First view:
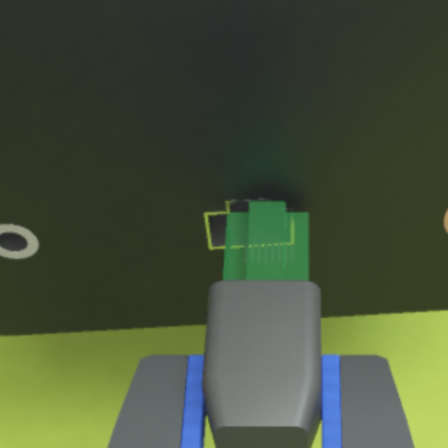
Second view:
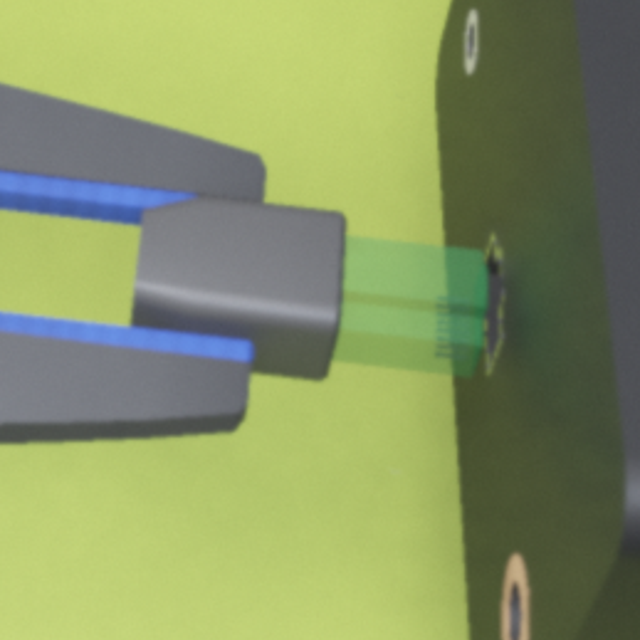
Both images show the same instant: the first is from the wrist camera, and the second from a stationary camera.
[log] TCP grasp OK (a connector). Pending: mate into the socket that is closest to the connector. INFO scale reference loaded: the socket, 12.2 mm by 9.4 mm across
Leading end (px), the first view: (268, 226)
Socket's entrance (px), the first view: (250, 228)
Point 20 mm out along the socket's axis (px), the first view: (255, 338)
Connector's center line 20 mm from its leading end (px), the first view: (265, 338)
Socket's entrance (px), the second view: (491, 304)
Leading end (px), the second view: (479, 314)
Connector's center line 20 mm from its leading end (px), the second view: (289, 291)
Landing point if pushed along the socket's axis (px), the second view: (497, 315)
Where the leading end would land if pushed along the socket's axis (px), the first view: (268, 217)
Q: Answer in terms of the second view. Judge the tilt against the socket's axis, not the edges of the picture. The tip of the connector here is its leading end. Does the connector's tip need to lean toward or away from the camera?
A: It needs to lean away from the camera.
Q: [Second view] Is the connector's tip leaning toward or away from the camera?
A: It's leaning toward the camera.
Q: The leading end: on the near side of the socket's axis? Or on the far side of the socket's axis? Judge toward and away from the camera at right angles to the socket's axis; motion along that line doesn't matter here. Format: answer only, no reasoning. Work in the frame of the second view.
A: Near side
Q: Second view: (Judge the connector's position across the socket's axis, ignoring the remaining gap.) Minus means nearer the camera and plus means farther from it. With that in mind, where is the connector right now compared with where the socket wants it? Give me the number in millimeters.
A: -3 mm
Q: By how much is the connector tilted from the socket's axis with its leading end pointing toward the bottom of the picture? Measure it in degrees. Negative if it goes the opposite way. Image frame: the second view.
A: 4
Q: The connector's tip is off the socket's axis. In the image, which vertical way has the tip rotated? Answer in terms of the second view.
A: Down
